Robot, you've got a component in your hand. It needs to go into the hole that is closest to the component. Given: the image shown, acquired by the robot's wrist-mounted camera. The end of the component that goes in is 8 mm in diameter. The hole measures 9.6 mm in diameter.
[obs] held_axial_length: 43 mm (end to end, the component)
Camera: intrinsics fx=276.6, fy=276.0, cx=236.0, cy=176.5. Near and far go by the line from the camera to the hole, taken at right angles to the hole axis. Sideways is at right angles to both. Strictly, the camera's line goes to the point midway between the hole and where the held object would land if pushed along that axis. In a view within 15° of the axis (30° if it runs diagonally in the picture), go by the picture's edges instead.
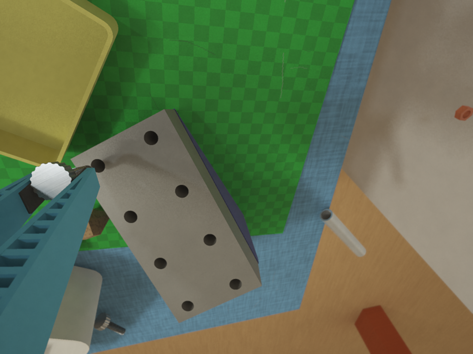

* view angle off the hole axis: 28 degrees
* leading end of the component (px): (88, 171)
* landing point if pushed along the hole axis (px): (95, 167)
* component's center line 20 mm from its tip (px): (73, 175)
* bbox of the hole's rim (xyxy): [90, 158, 105, 172]
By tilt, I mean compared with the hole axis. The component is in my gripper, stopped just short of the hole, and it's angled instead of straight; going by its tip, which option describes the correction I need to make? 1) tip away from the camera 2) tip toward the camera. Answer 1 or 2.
2
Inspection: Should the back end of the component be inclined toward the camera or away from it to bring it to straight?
The back end should be inclined 7° away from the camera.
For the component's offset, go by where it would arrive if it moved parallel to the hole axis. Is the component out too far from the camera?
Yes
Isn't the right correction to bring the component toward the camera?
Yes
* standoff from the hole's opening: 11 mm
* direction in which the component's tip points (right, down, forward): [-0.11, -0.15, 0.98]
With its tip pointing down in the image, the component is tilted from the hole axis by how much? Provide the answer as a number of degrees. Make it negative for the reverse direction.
3
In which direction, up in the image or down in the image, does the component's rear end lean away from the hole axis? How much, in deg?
3 degrees up
